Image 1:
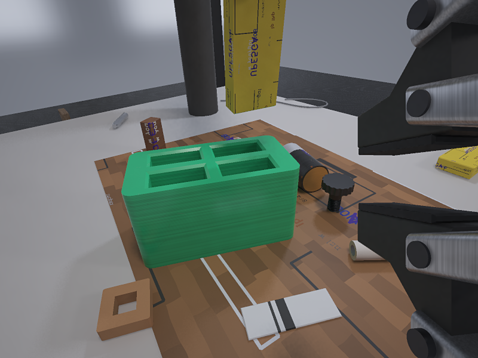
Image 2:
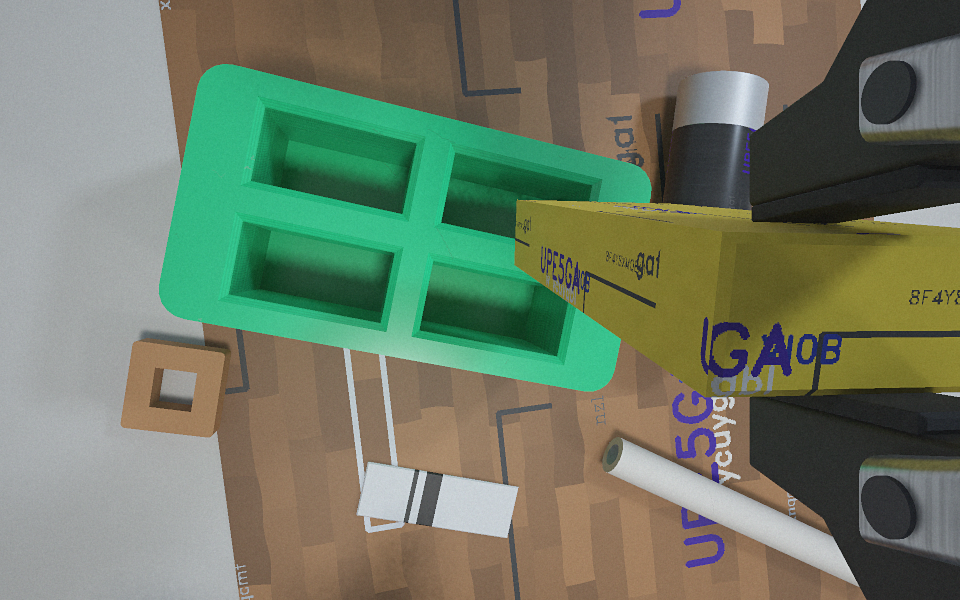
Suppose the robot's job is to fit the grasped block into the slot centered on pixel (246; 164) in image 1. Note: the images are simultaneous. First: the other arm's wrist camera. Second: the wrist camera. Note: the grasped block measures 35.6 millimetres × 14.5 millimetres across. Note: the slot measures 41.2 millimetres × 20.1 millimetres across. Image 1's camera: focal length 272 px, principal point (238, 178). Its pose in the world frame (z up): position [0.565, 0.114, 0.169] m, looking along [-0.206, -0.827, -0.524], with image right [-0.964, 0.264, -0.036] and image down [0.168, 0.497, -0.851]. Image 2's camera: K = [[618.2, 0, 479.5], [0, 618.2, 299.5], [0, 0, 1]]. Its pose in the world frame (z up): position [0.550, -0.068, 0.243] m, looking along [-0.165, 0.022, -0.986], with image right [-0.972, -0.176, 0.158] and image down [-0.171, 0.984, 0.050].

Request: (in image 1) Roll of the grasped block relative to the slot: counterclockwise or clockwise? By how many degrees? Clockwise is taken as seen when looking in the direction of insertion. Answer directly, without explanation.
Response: Counterclockwise, 11°
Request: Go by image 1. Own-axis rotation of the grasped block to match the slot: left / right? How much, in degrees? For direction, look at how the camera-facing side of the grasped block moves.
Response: Left, 11°
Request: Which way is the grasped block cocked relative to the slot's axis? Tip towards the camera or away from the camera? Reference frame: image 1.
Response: Away
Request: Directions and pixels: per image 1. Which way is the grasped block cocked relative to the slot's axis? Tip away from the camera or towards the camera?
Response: Away
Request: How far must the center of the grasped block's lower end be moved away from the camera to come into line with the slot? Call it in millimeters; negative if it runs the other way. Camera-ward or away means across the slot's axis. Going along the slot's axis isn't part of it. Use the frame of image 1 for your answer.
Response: -24.3
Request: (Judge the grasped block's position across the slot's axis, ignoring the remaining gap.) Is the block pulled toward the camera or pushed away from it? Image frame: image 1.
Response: pushed
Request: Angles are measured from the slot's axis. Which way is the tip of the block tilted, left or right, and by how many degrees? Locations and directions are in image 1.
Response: Left, 3 degrees
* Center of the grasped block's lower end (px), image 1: (250, 106)
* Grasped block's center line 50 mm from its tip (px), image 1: (253, 34)
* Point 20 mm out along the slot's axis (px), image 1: (246, 140)
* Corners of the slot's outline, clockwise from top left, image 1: (217, 162), (267, 155), (276, 166), (222, 174)
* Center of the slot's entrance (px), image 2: (497, 310)
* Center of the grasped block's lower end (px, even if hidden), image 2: (591, 233)
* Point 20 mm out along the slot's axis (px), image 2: (512, 315)
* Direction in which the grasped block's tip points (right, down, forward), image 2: [-0.14, -0.19, 0.97]
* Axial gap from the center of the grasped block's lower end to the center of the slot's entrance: 37.1 mm
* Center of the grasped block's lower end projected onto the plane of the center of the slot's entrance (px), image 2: (548, 240)
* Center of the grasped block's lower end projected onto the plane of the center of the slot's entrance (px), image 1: (251, 150)
